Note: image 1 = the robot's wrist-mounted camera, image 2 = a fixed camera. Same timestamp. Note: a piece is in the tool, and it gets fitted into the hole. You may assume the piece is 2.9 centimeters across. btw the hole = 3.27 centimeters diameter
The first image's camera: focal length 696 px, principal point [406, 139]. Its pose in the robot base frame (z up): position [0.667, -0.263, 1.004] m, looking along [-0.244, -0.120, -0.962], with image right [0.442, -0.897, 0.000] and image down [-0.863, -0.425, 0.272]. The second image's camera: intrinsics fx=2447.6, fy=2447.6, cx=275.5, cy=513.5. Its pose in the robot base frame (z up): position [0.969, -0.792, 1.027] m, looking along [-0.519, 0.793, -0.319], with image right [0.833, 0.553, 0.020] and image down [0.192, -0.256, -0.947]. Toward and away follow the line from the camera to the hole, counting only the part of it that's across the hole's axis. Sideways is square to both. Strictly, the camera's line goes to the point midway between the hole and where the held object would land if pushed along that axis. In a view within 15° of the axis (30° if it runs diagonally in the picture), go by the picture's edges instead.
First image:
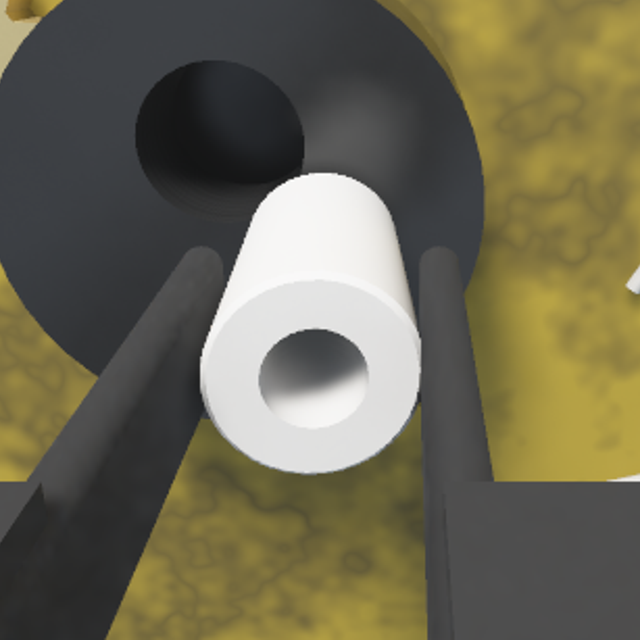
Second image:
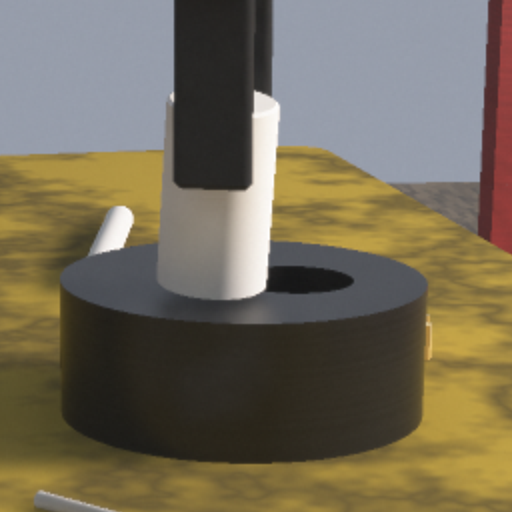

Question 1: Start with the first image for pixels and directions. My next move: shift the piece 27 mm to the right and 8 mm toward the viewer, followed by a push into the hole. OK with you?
No. That move goes the wrong way. Swing the piece's rear end 3° to the left and 6° away from the viewer, pivoting on its tip. Shift the piece 27 mm to the left and 8 mm toward the viewer. Then push it straight in.
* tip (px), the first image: [322, 244]
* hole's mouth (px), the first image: [220, 144]
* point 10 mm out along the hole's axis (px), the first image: [205, 159]
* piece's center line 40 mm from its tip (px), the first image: [316, 344]
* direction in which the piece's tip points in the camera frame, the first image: [-0.09, -0.21, 0.97]
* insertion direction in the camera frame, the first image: [0.00, -0.27, 0.96]
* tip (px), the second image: [211, 281]
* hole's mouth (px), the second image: [293, 279]
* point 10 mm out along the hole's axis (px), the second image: [294, 243]
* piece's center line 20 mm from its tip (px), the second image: [216, 208]
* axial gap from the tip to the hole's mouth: 3 mm
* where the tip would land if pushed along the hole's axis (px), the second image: [211, 292]
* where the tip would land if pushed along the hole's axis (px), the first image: [324, 238]
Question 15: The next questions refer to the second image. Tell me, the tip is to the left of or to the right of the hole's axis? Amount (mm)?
left, 22 mm
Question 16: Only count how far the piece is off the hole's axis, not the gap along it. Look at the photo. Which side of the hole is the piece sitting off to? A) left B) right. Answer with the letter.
A
